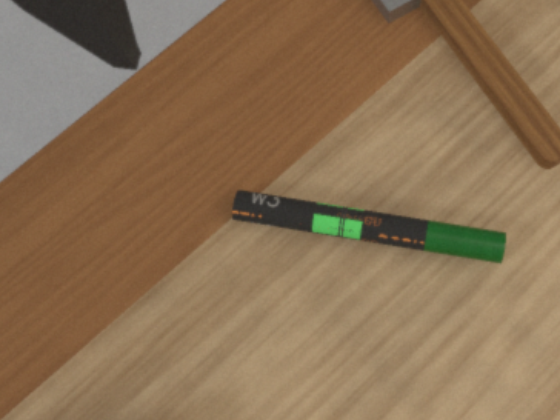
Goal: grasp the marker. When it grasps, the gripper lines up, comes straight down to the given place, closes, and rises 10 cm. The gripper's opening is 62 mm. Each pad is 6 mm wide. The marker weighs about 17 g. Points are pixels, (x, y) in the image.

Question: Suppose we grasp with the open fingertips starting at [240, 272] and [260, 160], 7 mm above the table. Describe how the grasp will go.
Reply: It's held firmly, and lifts cleanly.
